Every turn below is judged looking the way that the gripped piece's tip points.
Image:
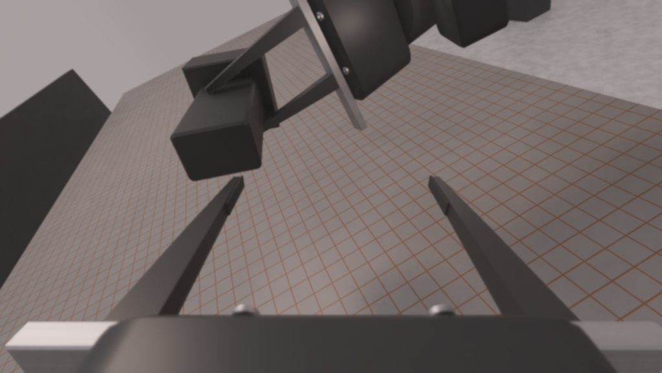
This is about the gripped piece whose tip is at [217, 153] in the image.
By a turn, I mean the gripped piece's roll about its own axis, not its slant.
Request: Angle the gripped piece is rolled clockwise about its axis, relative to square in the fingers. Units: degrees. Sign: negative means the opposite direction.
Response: -20

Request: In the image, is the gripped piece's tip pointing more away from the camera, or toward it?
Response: Toward
